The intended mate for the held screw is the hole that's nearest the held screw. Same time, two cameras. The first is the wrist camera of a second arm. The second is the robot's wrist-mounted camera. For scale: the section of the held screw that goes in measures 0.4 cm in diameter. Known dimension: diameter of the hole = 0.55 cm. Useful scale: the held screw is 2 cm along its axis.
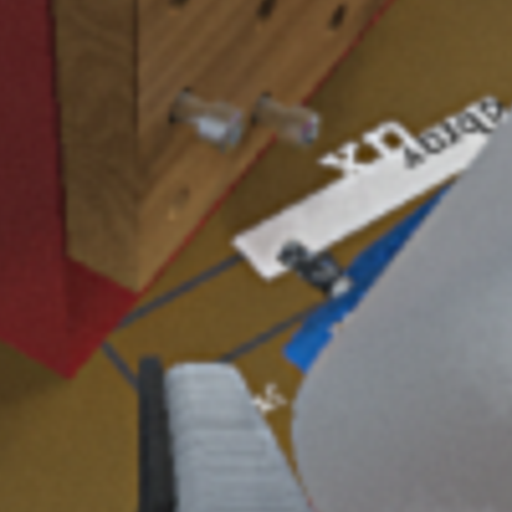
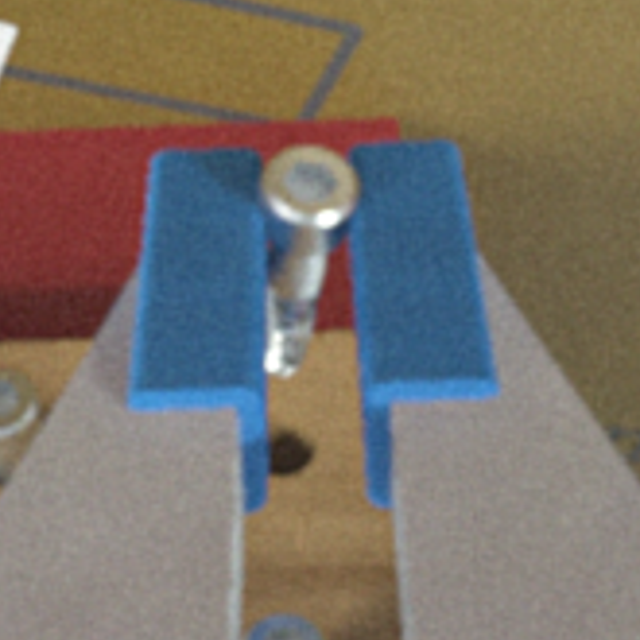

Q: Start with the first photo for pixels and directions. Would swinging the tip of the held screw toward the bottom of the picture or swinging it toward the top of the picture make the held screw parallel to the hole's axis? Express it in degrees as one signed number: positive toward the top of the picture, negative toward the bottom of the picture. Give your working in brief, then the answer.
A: Tip at [285, 249]
10 mm back along its center line: [341, 289]
If it were straight, that would be at [347, 282]
The difference has a component of 8.9 px toward the bottom of the picture
At about 7.37 px/mm, that's 8.9 / 7.37 = 1.2 mm
Its back end leans asin(1.2 / 10) = 7° that way, so its tip points toward the top of the picture
So: -7

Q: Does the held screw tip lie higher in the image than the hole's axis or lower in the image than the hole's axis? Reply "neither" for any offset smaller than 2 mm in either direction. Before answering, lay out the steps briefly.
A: Tip at [285, 249], hole at [179, 202]
Gap along the axis ≈ 17.8 mm
Pushed straight in, it lands at [178, 192]
Its miss has a component of 8.5 px toward the top of the picture
Scale that way ≈ 7.11 px/mm
Offset = 8.5 / 7.11 = 1.2 mm
So: neither

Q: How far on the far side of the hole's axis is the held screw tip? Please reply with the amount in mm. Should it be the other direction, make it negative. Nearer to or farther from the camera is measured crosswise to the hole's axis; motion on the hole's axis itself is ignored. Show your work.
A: The first photo: tip at [285, 249], hole at [179, 202]
The second photo: tip at [277, 352], hole at [281, 446]
Let g be the gap along the axis, d the offset away from the first photo's camera, and s the offset downward in the first photo
s ≈ -1.2 mm
In the first photo it looks 16.0 mm out along the axis: 0.94 g + 0.34 d = 16.0
In the second photo it looks 6.6 mm out along the axis: 0.49 g + 0.74 d + 0.45 s = 6.6
Solving: g = 17.8 mm, d = -2.1 mm
So: -2.1

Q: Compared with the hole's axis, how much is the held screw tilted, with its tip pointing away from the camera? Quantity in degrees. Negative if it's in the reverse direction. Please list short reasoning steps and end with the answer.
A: If it were straight, the held screw would be seen about 73° from end-on
It's seen about 69° from end-on
Its back end leans 73 - 69 = 4° nearer to the camera, so its tip points further from the camera
So: +4

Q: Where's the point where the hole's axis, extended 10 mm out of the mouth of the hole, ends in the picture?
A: [238, 234]

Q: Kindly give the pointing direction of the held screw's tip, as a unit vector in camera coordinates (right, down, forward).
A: [-0.72, -0.56, 0.41]

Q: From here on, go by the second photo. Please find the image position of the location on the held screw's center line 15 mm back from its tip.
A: [302, 228]

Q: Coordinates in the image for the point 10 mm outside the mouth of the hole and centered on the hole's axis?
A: [277, 380]

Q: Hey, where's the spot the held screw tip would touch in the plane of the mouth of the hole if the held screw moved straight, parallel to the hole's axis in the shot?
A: [285, 475]

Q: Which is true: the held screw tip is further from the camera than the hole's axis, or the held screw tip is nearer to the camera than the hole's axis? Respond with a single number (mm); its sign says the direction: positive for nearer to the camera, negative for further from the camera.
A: +2.5

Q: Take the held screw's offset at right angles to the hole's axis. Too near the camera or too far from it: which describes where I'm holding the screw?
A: Too near the camera.

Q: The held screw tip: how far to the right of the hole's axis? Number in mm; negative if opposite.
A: +0.1
